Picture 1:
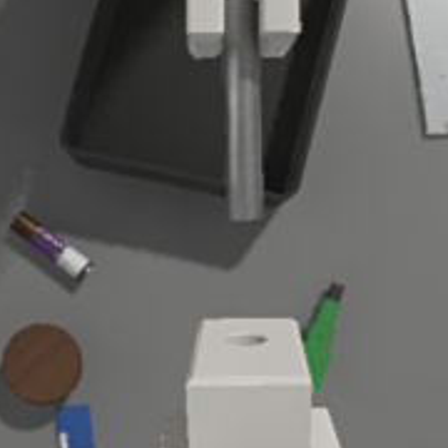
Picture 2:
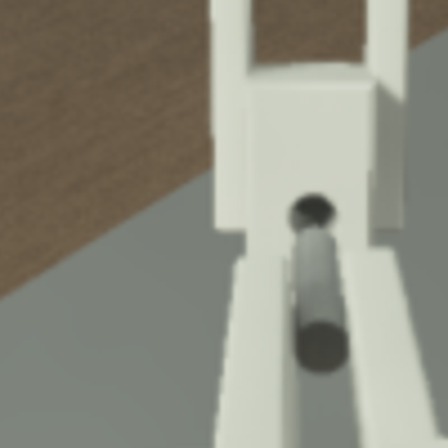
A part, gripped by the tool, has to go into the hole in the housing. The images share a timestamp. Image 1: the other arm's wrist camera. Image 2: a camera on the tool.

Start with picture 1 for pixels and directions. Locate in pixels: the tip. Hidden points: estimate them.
x=244, y=218
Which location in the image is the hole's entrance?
x=245, y=339
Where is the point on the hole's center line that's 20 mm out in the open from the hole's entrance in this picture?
x=244, y=207
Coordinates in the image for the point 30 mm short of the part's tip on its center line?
x=240, y=13
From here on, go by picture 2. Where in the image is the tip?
x=314, y=249
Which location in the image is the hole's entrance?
x=313, y=218
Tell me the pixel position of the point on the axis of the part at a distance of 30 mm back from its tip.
x=321, y=340
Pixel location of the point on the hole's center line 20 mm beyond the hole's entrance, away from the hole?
x=315, y=256
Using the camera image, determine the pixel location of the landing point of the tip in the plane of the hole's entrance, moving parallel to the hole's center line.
x=313, y=215
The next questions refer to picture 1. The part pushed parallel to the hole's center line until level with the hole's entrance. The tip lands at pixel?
x=246, y=339
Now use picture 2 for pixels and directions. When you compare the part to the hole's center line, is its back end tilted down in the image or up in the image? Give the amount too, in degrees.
Down, 2 degrees
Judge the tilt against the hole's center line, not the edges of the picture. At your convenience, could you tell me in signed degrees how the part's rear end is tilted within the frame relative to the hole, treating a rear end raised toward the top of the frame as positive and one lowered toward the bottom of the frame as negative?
-2°
